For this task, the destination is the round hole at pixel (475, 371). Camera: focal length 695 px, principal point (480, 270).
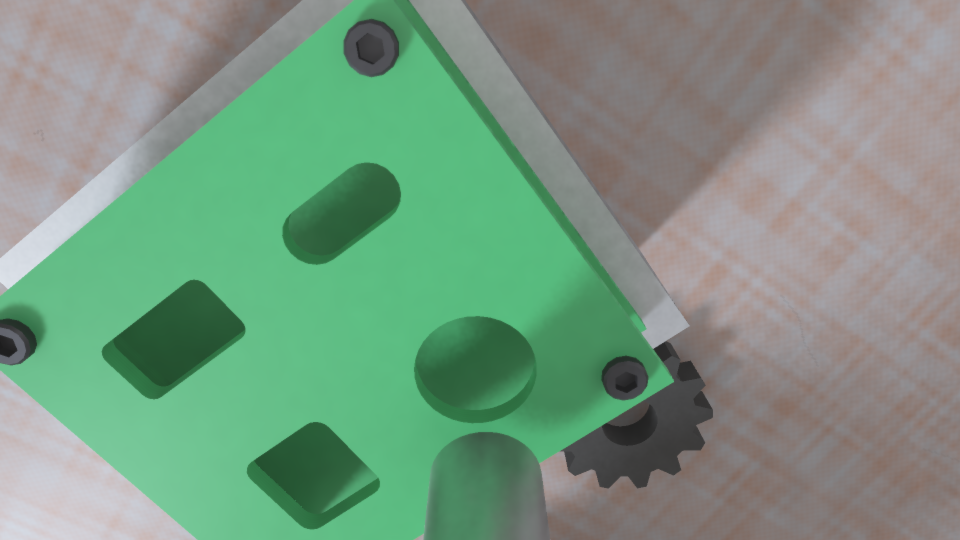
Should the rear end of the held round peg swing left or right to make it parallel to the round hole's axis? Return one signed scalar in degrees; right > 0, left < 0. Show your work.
Tip at (485, 478)
10 mm back along its center line: (486, 528)
If it were straight, that would be at (487, 529)
The difference has a component of 1.2 px left
At about 7.68 px/mm, that's 1.2 / 7.68 = 0.2 mm
Its rear end leans asin(0.2 / 10) = 1° that way, so its tip points right
=> 1

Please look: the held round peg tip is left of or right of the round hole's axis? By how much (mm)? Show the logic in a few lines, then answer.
Tip at (485, 478), round hole at (475, 371)
Gap along the axis ≈ 8.3 mm
Pushed straight in, it lands at (484, 443)
Its miss has a component of 7.0 px right
Scale that way ≈ 6.61 px/mm
Offset = 7.0 / 6.61 = 1.1 mm
=> Right, 1.1 mm

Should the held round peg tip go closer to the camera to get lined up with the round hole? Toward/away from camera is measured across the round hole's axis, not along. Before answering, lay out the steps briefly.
Tip at (485, 478), round hole at (475, 371)
Gap along the axis ≈ 8.3 mm
Pushed straight in, it lands at (484, 443)
Its miss has a component of 72.5 px farther from the camera
Scale that way ≈ 5.64 px/mm
Offset = 72.5 / 5.64 = 12.9 mm
=> Yes

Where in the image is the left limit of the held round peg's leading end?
(429, 480)

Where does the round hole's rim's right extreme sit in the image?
(536, 369)

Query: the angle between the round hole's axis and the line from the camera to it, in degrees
30°

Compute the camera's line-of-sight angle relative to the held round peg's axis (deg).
38°

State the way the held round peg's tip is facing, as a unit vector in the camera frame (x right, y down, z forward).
[0.00, -0.37, 0.93]
